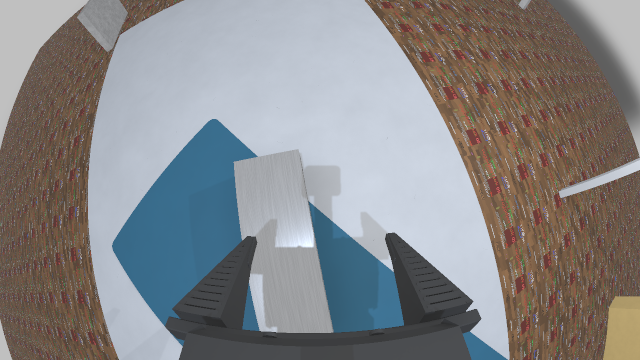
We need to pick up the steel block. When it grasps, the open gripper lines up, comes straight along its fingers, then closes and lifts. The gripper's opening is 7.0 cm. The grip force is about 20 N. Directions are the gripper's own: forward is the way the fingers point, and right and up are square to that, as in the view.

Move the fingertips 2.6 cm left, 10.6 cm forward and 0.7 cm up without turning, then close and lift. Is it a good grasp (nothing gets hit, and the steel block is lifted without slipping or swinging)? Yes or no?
No

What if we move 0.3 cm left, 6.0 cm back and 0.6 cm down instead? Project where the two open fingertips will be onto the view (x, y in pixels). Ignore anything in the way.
(228, 347) and (403, 345)

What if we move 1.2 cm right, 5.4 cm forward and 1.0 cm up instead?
(286, 174) and (385, 171)
